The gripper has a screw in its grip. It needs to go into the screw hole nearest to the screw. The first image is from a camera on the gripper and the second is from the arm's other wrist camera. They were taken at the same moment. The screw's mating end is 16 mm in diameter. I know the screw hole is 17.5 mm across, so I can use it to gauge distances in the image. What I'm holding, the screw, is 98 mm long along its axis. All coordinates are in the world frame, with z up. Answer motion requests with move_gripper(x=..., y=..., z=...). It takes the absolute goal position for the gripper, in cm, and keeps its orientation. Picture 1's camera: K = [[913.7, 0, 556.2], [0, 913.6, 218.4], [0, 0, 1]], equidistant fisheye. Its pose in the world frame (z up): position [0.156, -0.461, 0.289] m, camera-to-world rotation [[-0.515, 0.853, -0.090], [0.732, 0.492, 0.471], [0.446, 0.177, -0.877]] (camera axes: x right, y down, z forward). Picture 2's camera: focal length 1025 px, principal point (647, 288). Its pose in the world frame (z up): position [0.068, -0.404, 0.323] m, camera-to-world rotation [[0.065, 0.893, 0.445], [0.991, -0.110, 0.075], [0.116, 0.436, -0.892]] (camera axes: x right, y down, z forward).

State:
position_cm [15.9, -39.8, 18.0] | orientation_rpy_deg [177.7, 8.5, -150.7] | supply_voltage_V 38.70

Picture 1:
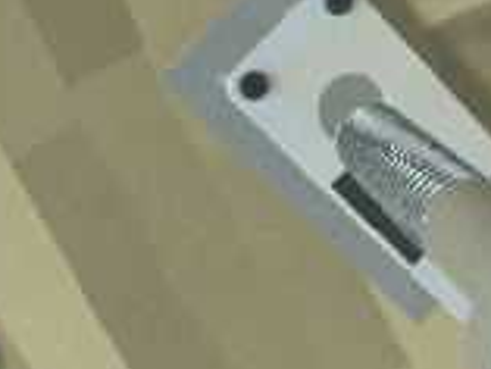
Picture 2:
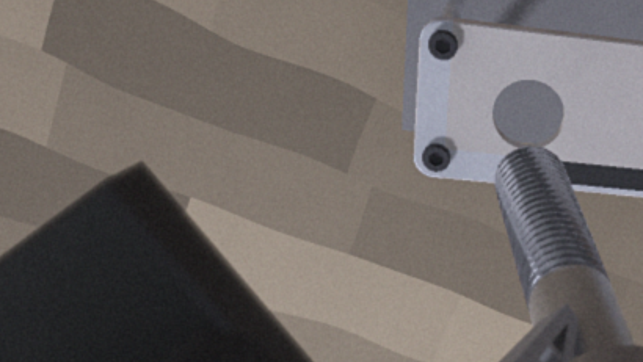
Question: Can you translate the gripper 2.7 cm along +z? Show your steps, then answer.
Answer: Now at [15.9, -39.8, 18.0]
Move by [0.0, 0.0, 2.7]
x: 15.9 + 0.0 = 15.9
y: -39.8 + 0.0 = -39.8
z: 18.0 + 2.7 = 20.7
=> move_gripper(x=15.9, y=-39.8, z=20.7)

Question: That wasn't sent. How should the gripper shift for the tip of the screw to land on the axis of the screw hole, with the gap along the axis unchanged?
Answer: move_gripper(x=15.4, y=-39.7, z=18.0)
